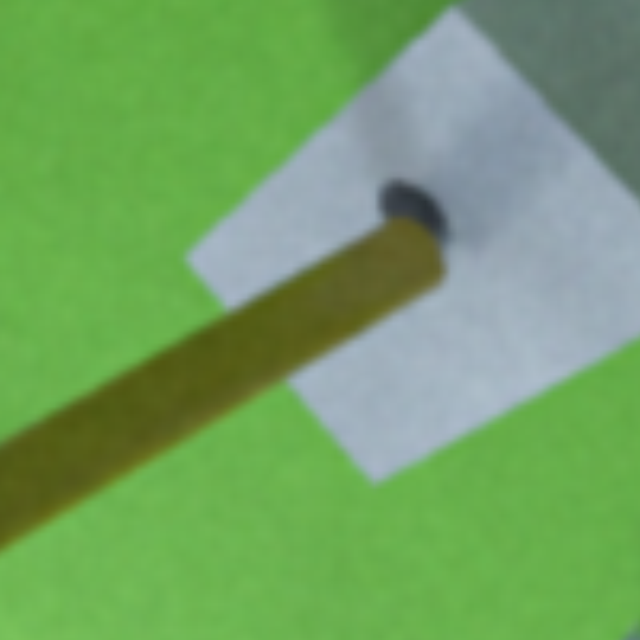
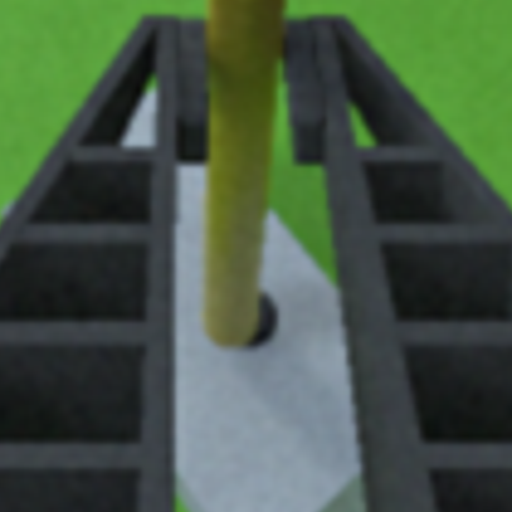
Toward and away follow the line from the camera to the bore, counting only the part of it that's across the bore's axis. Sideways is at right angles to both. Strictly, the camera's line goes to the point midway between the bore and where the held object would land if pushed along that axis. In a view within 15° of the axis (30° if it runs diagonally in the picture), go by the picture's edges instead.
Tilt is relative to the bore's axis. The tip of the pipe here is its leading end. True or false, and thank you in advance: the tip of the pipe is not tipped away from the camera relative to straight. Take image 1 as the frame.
False

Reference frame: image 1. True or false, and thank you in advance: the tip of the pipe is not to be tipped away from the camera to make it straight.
True

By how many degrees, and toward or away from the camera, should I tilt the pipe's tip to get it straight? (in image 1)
4 degrees, toward the camera.

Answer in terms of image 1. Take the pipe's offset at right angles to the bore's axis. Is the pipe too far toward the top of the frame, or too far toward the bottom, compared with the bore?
Too far toward the bottom

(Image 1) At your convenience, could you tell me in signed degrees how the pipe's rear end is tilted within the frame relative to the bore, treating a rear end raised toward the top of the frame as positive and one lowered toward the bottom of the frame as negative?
+6°

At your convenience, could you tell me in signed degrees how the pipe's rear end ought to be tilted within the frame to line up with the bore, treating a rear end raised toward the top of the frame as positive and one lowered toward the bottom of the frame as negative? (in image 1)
-6°
